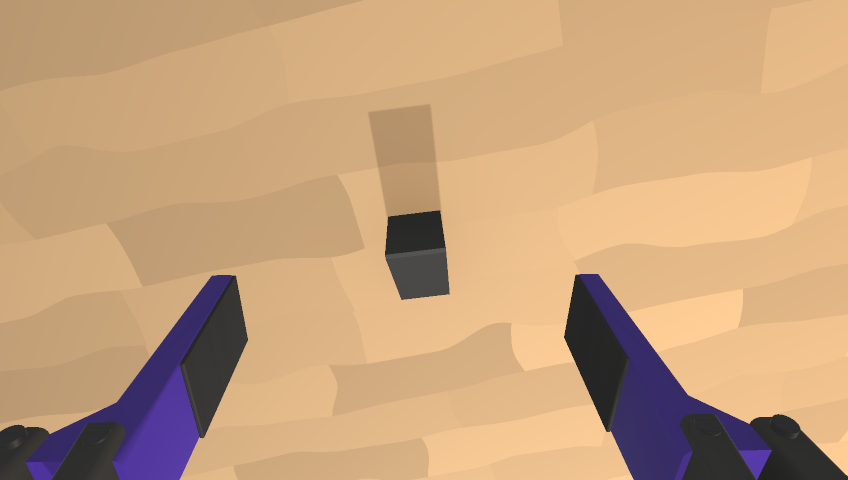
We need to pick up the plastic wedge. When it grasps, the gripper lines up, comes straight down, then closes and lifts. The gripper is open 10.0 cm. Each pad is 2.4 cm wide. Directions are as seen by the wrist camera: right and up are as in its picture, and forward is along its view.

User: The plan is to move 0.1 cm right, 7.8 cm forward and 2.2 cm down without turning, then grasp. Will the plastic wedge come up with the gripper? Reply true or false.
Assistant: false

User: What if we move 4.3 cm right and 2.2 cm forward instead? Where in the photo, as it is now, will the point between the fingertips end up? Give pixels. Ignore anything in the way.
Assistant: (533, 299)

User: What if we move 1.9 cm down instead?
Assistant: (407, 368)

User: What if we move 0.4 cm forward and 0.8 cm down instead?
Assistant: (408, 329)

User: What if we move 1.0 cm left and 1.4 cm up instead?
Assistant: (376, 262)

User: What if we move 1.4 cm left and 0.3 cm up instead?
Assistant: (363, 299)

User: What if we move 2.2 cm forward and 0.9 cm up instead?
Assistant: (409, 272)

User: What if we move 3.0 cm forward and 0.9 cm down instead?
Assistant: (409, 320)

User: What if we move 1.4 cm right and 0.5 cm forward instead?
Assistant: (452, 305)
